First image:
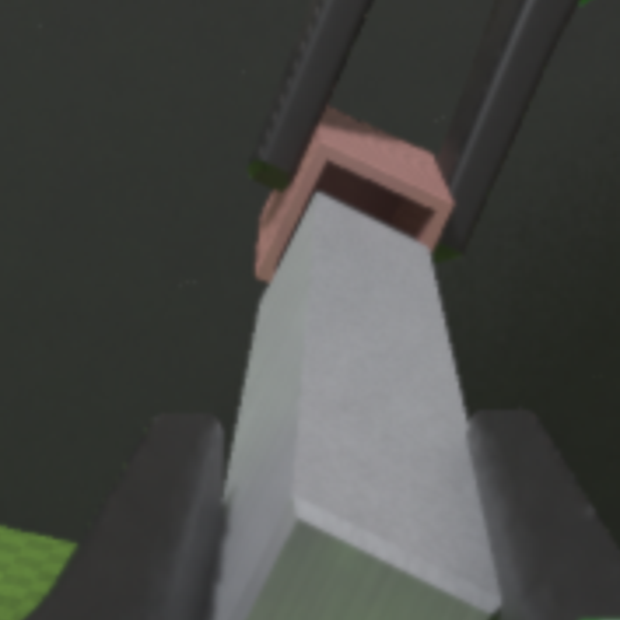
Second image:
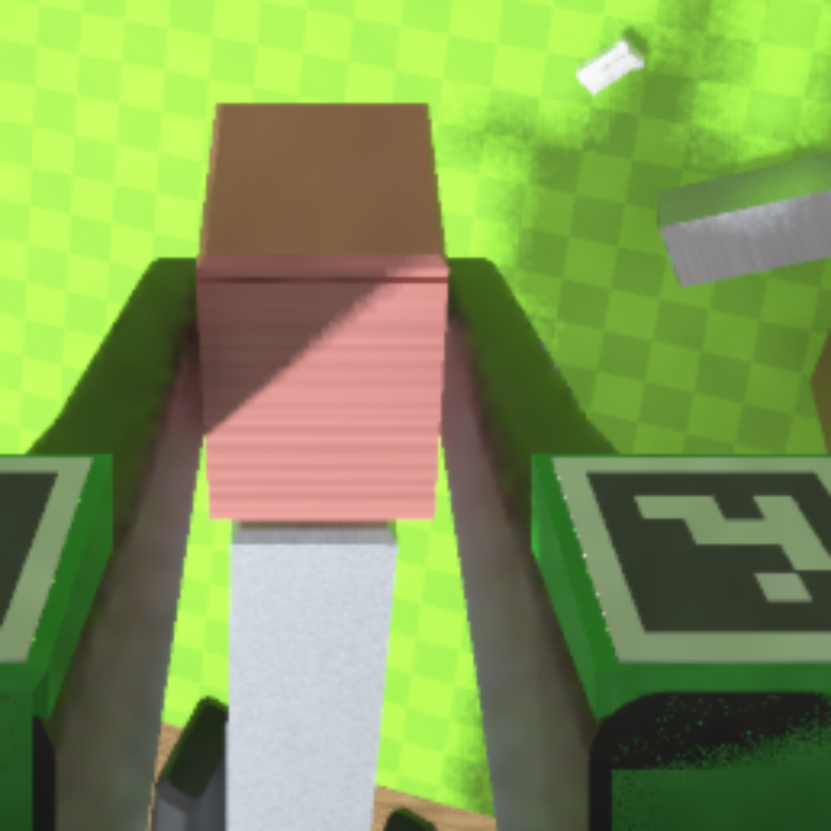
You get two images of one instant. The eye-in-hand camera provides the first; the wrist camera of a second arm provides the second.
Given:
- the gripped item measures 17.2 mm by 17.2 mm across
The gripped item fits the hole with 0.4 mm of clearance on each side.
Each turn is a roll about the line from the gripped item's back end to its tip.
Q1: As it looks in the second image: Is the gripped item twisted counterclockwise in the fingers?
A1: yes
